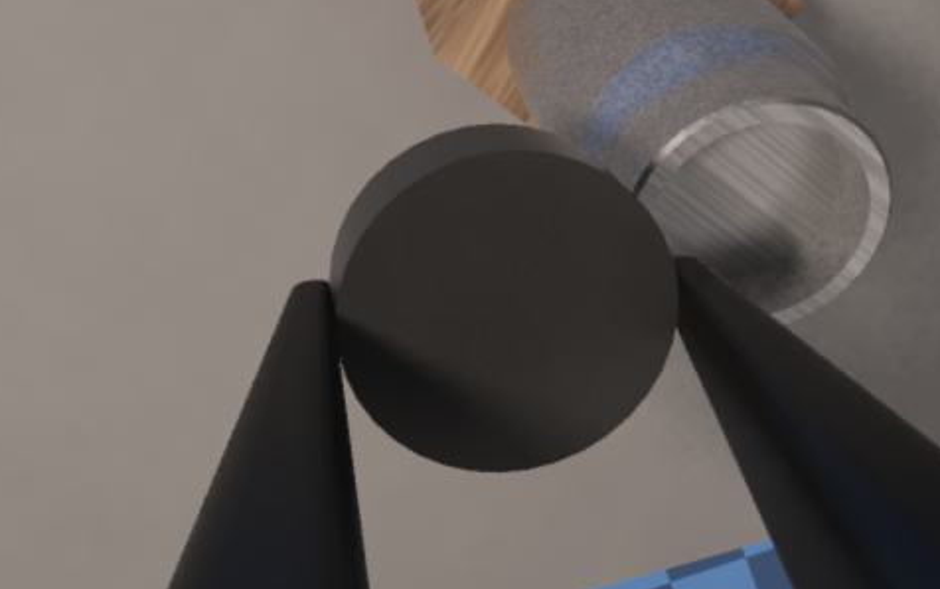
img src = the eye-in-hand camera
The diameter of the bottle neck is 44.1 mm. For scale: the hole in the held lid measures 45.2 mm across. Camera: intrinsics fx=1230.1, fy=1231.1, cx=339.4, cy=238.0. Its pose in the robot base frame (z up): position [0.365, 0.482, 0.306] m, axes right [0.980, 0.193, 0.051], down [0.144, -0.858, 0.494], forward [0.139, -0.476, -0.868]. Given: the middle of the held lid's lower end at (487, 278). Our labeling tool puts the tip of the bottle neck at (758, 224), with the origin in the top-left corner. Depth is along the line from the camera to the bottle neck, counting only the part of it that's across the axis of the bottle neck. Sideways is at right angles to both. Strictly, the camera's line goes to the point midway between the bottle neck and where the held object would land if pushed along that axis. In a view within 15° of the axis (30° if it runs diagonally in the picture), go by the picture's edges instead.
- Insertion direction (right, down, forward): [-0.05, -0.49, 0.87]
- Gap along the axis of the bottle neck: 13.1 mm

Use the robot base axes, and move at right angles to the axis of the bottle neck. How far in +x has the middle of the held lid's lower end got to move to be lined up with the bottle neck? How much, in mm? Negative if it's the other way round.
45.0

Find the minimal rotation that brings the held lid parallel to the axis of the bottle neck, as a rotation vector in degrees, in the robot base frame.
[11, 1, 0]

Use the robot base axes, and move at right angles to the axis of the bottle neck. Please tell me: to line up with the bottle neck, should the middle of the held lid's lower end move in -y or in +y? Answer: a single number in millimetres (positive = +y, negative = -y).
9.7

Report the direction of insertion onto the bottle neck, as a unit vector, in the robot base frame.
[0.00, 0.00, -1.00]

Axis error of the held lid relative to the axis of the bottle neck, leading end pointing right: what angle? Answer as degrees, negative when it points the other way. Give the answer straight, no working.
-6

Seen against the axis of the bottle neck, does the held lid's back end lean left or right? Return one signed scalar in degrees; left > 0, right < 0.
-6

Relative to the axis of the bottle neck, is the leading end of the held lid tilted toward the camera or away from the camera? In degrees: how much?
Away, 9°

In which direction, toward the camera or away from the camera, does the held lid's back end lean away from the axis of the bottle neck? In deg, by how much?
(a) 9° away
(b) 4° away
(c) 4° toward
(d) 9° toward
d

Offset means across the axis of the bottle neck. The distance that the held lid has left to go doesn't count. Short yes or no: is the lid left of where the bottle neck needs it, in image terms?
Yes
